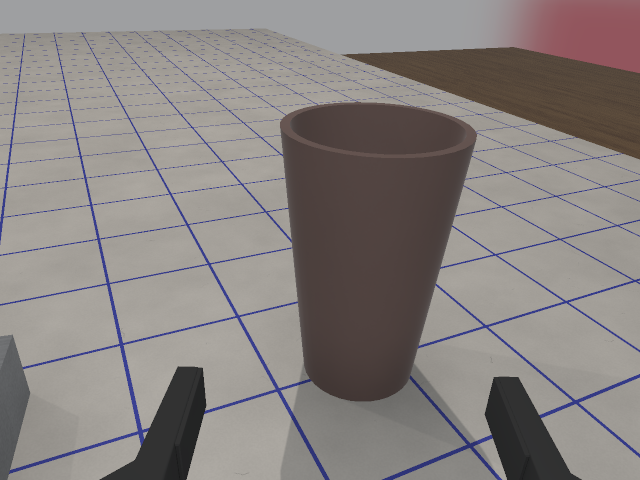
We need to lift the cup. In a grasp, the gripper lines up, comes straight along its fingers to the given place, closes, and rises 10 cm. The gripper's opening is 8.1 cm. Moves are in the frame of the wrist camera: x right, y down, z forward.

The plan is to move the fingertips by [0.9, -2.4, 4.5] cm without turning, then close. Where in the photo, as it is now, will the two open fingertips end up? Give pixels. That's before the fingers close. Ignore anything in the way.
[256, 289] and [475, 296]

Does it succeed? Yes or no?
No
